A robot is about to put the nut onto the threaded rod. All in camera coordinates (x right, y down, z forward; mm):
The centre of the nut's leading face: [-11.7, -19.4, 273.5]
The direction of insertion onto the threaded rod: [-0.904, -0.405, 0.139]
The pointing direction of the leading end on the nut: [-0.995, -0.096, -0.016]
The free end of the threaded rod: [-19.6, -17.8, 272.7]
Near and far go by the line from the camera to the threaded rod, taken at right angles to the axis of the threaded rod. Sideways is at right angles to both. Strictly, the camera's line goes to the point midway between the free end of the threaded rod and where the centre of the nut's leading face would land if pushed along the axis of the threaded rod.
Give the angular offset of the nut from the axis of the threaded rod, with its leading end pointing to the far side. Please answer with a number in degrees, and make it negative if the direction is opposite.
-10

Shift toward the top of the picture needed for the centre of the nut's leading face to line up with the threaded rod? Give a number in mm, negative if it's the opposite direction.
-5

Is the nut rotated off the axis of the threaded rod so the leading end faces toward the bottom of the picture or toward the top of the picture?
Down

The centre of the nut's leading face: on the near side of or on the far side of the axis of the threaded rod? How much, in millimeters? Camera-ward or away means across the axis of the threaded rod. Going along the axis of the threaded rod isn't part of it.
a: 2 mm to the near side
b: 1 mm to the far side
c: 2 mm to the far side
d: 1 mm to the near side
c
